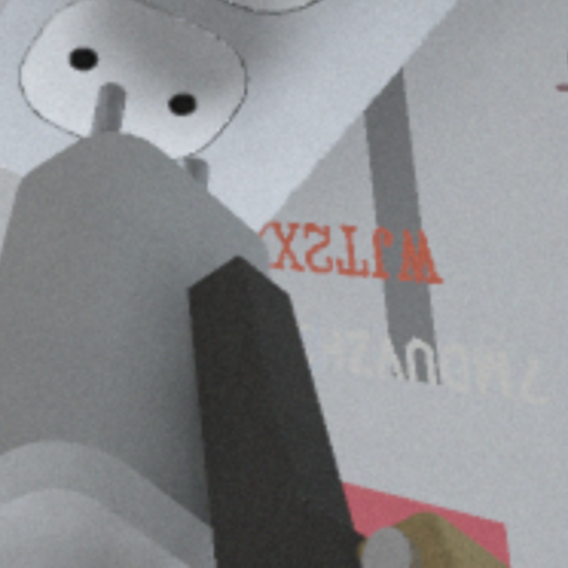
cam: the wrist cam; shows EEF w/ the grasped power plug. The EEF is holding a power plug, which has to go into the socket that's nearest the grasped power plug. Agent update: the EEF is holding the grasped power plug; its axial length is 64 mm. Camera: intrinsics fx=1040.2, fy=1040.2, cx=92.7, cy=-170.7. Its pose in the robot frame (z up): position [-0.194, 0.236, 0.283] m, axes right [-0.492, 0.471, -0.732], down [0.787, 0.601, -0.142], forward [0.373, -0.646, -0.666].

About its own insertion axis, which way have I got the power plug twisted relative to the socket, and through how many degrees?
Clockwise, through 16 degrees.

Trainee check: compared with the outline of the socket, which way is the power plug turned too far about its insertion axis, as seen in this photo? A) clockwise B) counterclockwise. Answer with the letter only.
A

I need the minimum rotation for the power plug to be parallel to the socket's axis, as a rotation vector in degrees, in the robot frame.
[-5, -4, 6]

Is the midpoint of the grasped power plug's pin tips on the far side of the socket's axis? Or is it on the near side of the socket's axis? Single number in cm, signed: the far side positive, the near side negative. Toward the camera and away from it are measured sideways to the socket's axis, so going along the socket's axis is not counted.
+0.07

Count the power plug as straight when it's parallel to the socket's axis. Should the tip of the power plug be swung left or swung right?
It should be swung left.

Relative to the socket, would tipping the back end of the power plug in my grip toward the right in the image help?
Yes

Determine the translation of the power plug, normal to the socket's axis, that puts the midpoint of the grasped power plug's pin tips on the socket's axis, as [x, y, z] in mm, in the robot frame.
[1.0, -1.5, 2.4]

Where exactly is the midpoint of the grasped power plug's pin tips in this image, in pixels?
[154, 128]

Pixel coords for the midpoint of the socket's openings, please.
[133, 82]

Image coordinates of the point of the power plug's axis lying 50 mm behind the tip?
[116, 445]

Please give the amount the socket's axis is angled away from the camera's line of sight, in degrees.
39°

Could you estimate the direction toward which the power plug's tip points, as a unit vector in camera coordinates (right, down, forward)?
[0.14, -0.47, 0.87]

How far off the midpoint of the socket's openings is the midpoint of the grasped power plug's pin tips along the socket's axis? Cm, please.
1.05 cm

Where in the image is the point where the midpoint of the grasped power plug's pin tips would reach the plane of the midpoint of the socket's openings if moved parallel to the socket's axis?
[151, 84]

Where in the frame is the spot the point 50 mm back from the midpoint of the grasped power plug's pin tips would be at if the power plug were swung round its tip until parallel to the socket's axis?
[178, 434]
